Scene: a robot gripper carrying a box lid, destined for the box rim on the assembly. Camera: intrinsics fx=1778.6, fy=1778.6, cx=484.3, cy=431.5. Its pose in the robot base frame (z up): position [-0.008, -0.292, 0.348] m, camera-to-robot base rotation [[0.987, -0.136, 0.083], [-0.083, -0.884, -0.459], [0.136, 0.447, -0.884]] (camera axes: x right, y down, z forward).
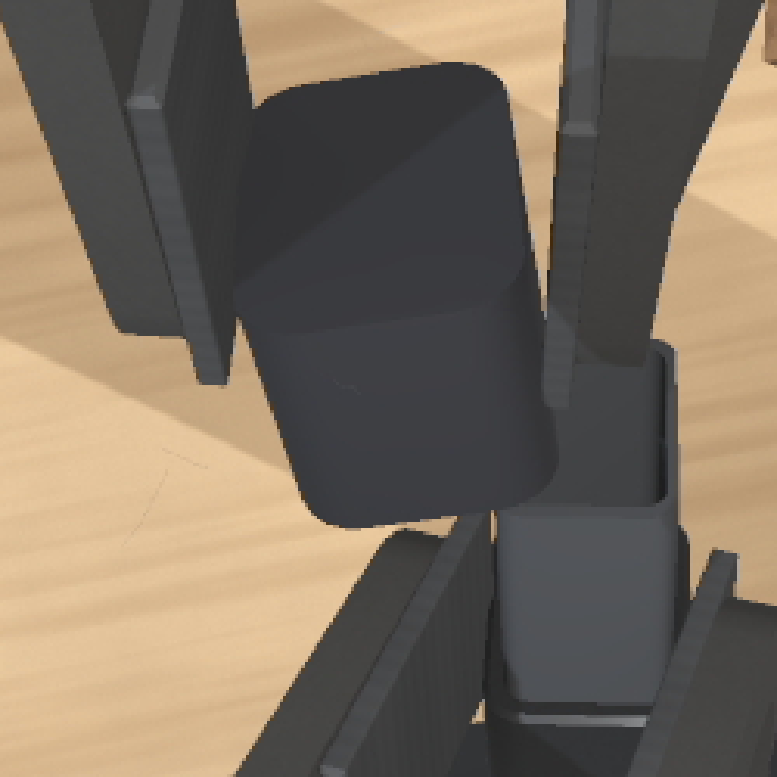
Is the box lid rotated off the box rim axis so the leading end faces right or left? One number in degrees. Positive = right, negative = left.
6
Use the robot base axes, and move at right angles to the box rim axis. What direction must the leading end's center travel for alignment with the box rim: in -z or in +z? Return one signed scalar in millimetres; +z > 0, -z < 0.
3.2
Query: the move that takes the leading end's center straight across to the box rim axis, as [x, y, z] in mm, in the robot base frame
[12.8, -0.9, 3.2]
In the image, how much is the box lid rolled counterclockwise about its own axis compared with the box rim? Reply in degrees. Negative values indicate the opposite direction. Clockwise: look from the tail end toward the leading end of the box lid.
6
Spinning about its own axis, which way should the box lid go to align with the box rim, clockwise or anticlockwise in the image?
It should go clockwise.
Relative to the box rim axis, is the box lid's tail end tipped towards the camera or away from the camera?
Towards
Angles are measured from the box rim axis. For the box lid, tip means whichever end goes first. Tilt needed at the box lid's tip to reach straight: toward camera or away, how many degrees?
Toward, 5°
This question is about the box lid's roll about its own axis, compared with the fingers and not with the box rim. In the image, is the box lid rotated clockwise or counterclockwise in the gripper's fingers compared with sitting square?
counterclockwise
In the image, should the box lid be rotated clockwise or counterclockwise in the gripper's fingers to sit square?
clockwise
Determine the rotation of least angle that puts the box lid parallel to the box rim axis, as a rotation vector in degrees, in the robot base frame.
[-4, 2, -6]
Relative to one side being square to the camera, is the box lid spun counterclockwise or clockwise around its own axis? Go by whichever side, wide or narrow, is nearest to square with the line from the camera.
Clockwise
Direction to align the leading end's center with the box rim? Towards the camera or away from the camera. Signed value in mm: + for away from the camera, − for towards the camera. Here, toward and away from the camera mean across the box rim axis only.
-1.6
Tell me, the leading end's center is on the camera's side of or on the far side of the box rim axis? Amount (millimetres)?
1.6 mm to the far side
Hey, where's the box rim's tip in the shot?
(588, 422)
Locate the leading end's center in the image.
(425, 390)
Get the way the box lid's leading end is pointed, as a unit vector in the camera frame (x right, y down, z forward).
[0.14, 0.66, 0.74]
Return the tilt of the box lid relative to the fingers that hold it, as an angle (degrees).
15
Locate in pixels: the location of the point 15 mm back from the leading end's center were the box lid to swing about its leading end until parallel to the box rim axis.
(412, 242)
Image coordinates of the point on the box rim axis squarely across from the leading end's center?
(588, 396)
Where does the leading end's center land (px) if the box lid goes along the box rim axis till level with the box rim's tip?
(427, 416)
